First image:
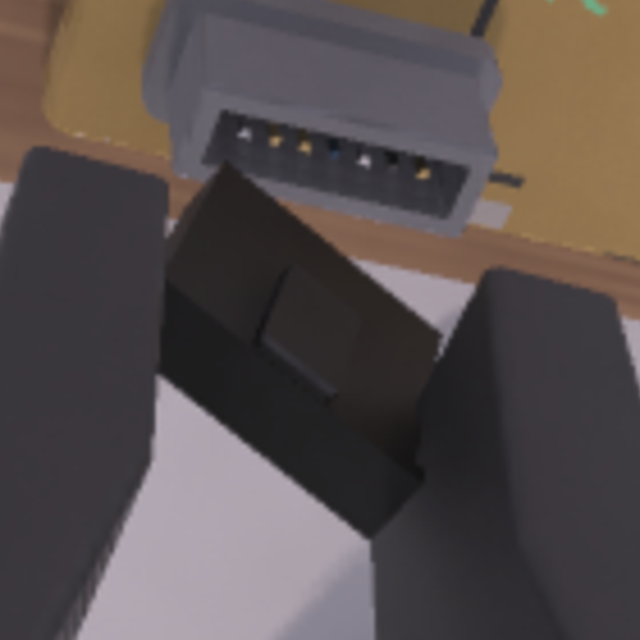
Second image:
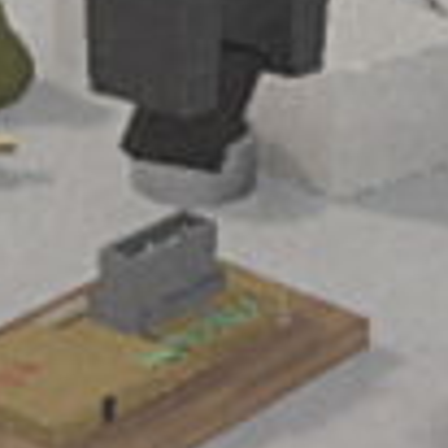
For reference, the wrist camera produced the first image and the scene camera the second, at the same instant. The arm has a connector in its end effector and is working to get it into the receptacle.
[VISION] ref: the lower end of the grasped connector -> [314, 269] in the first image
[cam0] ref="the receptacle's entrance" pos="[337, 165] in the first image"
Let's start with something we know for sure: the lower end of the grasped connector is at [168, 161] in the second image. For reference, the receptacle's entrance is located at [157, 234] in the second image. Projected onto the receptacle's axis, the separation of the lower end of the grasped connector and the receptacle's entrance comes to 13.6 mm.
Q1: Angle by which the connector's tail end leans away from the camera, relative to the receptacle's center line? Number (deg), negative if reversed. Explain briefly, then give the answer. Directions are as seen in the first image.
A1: Leading end at [314, 269]
20 mm back along its center line: [272, 380]
If it were straight, that would be at [343, 455]
The difference has a component of 71.9 px closer to the camera
At about 11.39 px/mm, that's 71.9 / 11.39 = 6.3 mm
Its tail end leans asin(6.3 / 20) = 18° that way, so its leading end points farther from the camera
So: -18
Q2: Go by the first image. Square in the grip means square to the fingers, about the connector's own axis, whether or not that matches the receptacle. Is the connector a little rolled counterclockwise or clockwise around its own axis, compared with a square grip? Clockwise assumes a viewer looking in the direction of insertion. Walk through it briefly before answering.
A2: Across its leading end, its midline runs from [205, 182] to [421, 355]
Square in the fingers, that would run from [183, 221] to [445, 317]
So it's rolled about 20° clockwise
So: clockwise
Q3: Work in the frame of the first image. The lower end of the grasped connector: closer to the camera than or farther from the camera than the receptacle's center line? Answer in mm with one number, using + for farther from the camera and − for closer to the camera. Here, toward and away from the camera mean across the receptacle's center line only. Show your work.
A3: The first image: leading end at [314, 269], receptacle at [337, 165]
The second image: leading end at [168, 161], receptacle at [157, 234]
Let g be the gap along the axis, d the offset away from the first image's camera, and s the offset to the right in the first image
s ≈ -3.0 mm
In the first image it looks 7.2 mm out along the axis: 0.59 g + 0.81 d + 0.01 s = 7.2
In the second image it looks 13.5 mm out along the axis: 0.9 g + 0.1 d - 0.43 s = 13.5
Solving: g = 13.7 mm, d = -1.0 mm
So: -1.0
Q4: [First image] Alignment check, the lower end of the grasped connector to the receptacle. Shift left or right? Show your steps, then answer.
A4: Leading end at [314, 269], receptacle at [337, 165]
Gap along the axis ≈ 13.6 mm
Pushed straight in, it lands at [297, 161]
Its miss has a component of 38.6 px left
Scale that way ≈ 12.74 px/mm
Offset = 38.6 / 12.74 = 3.0 mm
So: right
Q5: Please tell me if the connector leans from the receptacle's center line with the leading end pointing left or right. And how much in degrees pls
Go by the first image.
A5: right, 11°
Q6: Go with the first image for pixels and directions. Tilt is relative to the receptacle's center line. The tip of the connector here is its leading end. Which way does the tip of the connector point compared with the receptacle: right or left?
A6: Right
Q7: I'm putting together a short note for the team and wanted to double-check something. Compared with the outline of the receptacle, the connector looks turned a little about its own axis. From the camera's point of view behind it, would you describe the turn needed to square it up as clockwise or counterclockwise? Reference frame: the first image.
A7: Counterclockwise
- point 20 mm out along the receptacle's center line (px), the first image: [366, 328]
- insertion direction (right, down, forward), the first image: [-0.08, -0.55, 0.83]
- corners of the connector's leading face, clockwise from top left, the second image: [117, 148], [205, 163], [218, 175], [130, 160]
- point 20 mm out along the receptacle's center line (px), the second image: [160, 135]
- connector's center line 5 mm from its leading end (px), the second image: [178, 137]
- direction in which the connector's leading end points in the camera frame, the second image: [-0.35, 0.87, 0.34]
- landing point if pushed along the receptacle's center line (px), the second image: [167, 228]
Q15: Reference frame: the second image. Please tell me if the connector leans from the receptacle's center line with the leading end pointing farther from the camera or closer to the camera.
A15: closer
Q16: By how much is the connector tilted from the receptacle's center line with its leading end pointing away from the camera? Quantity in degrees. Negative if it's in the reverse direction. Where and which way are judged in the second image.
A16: -7
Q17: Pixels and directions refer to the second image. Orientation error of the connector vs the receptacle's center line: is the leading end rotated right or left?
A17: left
